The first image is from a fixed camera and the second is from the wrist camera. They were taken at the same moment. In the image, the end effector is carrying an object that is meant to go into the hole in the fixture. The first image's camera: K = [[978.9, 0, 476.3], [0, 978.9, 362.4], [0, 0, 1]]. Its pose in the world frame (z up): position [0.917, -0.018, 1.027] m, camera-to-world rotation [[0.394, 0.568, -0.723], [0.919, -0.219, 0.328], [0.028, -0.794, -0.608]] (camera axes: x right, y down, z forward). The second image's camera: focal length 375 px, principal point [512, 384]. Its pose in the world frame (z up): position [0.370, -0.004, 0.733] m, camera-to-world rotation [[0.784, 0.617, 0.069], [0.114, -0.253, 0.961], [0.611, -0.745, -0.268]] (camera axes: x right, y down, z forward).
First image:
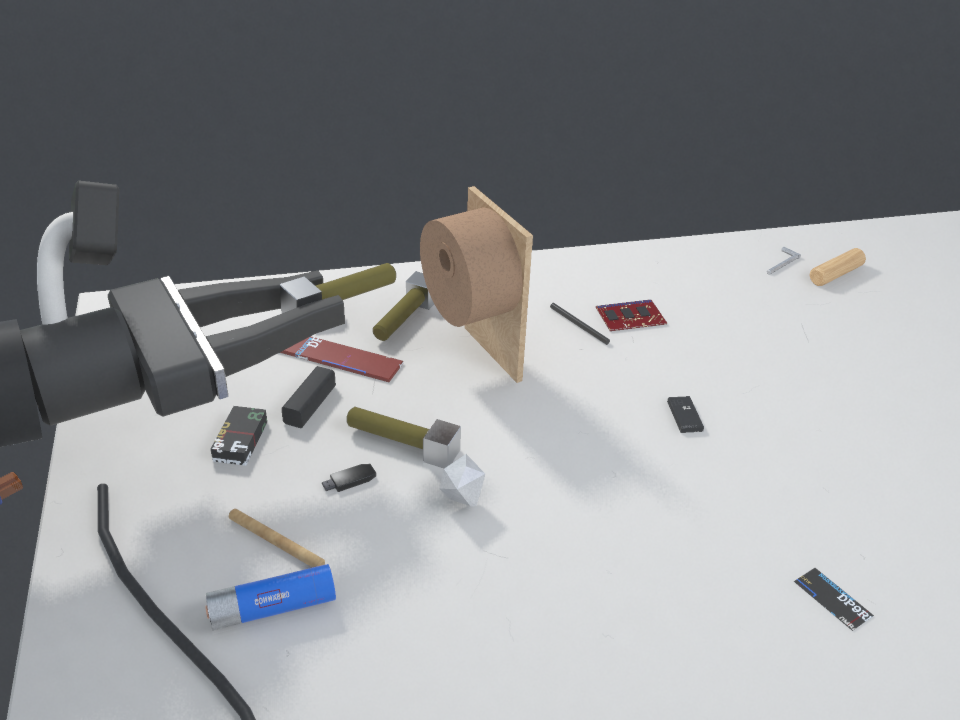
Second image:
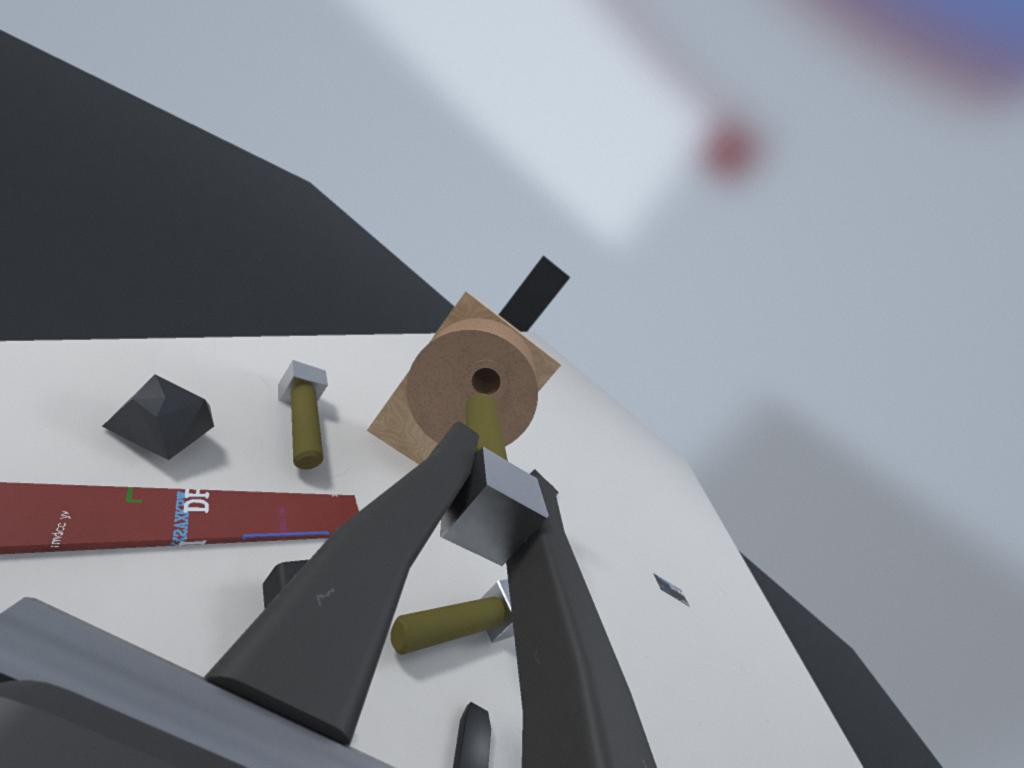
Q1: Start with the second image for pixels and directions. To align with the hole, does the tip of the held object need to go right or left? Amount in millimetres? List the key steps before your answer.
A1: Tip at [480, 405], hole at [486, 381]
Gap along the axis ≈ 40.7 mm
Pushed straight in, it lands at [487, 379]
Its miss has a component of 1.1 px right
Scale that way ≈ 1.74 px/mm
Offset = 1.1 / 1.74 = 0.6 mm
Answer: left, 0.6 mm
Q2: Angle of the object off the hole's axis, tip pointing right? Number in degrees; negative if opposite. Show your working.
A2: Tip at [480, 405]
50 mm back along its center line: [487, 466]
If it were straight, that would be at [466, 460]
The difference has a component of 22.4 px right
At about 2.87 px/mm, that's 22.4 / 2.87 = 7.8 mm
Its tail end leans asin(7.8 / 50) = 9° that way, so its tip points left
Answer: -9
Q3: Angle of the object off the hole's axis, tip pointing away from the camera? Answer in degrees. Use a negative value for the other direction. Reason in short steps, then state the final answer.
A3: Tip at [480, 405]
50 mm back along its center line: [487, 466]
If it were straight, that would be at [466, 460]
The difference has a component of 1.2 px farther from the camera
At about 2.52 px/mm, that's 1.2 / 2.52 = 0.5 mm
Its tail end leans asin(0.5 / 50) = 1° that way, so its tip points closer to the camera
Answer: -1
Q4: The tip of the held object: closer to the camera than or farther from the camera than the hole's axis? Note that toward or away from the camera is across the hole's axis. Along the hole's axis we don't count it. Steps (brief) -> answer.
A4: The second image: tip at [480, 405], hole at [486, 381]
The first image: tip at [392, 272], hole at [444, 260]
Let g be the gap along the axis, d the offset away from the second image's camera, and s the offset to the right in the second image
s ≈ 0.6 mm
In the second image it looks 11.7 mm out along the axis: 0.33 g + 0.94 d = 11.7
In the first image it looks 36.7 mm out along the axis: 0.91 g + 0.09 d - 0.4 s = 36.7
Solving: g = 40.8 mm, d = -1.9 mm
Answer: closer
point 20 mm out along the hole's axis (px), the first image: [419, 267]
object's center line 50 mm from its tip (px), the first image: [328, 293]
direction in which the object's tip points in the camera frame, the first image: [0.78, -0.32, 0.54]
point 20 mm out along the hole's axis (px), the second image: [482, 393]
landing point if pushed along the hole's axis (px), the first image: [444, 258]
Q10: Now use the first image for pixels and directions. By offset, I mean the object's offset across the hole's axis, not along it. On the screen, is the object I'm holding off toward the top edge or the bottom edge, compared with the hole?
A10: top
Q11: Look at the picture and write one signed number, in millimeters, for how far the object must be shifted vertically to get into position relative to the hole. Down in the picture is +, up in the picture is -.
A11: +1.6 mm
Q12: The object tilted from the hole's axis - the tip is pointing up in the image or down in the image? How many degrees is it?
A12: up, 3 degrees
